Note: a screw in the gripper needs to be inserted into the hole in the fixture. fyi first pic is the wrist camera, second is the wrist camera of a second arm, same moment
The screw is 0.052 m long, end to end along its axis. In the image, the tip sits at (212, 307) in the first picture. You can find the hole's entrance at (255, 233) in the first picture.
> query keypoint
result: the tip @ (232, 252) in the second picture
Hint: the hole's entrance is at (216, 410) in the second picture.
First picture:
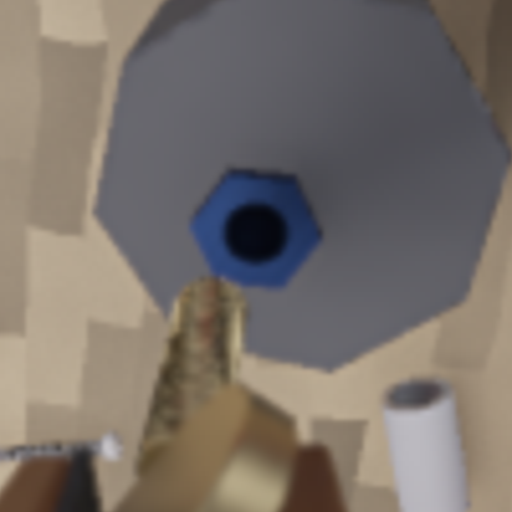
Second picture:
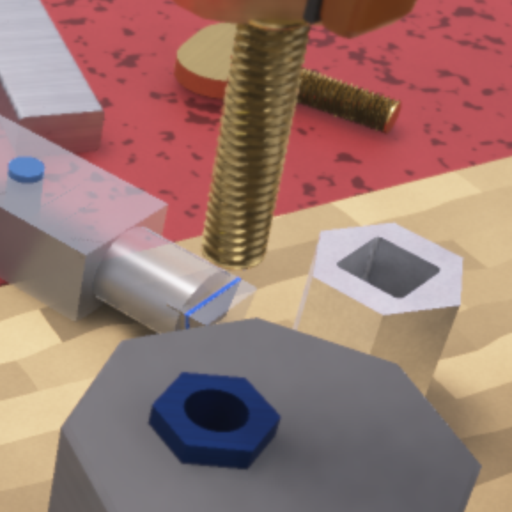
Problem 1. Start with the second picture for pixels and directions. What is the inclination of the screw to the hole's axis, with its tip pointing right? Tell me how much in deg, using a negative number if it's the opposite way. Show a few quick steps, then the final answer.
Tip at (232, 252)
30 mm back along its center line: (273, 22)
If it were straight, that would be at (288, 21)
The difference has a component of 13.6 px left
At about 9.53 px/mm, that's 13.6 / 9.53 = 1.4 mm
Its back end leans asin(1.4 / 30) = 3° that way, so its tip points right
=> 3
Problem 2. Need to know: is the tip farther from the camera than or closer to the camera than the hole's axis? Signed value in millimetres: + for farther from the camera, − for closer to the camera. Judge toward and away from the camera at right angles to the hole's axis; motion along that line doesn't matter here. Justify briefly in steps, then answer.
The second picture: tip at (232, 252), hole at (216, 410)
The first picture: tip at (212, 307), hole at (255, 233)
Let g be the gap along the axis, d the offset away from the second picture's camera, and s the offset to the right in the second picture
s ≈ -2.7 mm
In the second picture it looks 19.1 mm out along the axis: 0.77 g + 0.64 d + 0.01 s = 19.1
In the first picture it looks 8.6 mm out along the axis: 0.36 g - 0.61 d - 0.71 s = 8.6
Solving: g = 22.8 mm, d = 2.5 mm
=> 2.5
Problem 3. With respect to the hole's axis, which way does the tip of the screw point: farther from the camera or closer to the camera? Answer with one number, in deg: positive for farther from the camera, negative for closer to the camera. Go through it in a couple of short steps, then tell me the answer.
If it were straight, the screw would be seen about 56° from end-on
It's seen about 55° from end-on
Its back end leans 56 - 55 = 1° closer to the camera, so its tip points farther from the camera
=> 1
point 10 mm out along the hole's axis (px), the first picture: (251, 263)
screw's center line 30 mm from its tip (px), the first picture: (181, 462)
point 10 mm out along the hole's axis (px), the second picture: (231, 351)
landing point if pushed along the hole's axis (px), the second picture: (198, 393)
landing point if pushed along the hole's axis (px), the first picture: (225, 233)
